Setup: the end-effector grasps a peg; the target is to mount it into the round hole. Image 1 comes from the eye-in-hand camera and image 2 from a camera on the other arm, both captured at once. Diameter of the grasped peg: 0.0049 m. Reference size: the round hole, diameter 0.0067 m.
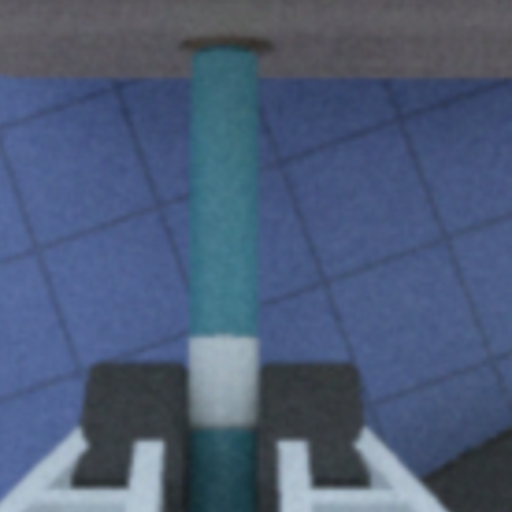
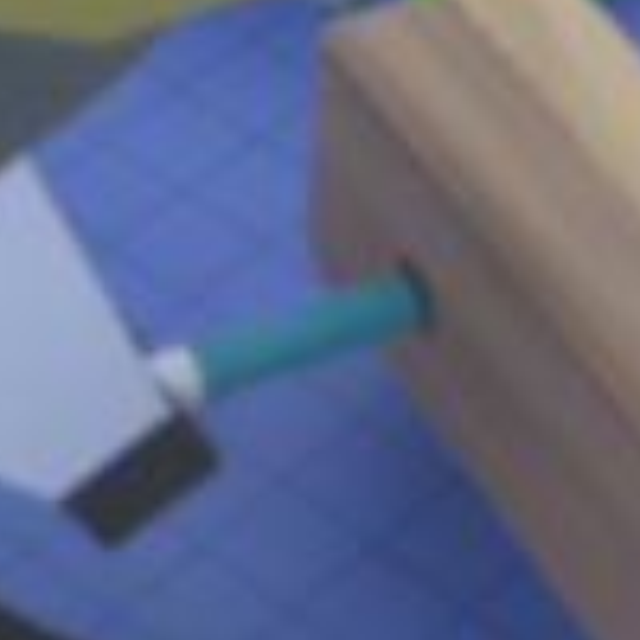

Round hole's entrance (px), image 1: [226, 47]
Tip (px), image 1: [224, 50]
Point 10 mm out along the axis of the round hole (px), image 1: [226, 184]
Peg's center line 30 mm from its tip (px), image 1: [223, 470]
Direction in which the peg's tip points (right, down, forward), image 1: [0.00, -0.98, 0.17]
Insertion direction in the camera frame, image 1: [0.00, -0.99, 0.17]
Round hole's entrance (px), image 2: [412, 298]
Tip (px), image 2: [409, 298]
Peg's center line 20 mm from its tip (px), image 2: [197, 372]
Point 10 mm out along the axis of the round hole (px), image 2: [307, 334]
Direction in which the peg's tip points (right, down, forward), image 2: [0.91, -0.36, 0.21]
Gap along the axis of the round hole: 0.2 mm
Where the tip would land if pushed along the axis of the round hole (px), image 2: [411, 298]
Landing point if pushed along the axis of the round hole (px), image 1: [224, 48]
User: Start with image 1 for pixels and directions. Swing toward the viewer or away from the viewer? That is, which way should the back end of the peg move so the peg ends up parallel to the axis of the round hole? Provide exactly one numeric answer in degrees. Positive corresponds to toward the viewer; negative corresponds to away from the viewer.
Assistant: 0
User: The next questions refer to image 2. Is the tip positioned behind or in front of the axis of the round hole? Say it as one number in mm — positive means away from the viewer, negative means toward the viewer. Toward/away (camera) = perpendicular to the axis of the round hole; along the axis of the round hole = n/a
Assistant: +0.2
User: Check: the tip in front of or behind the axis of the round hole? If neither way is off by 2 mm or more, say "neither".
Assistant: neither
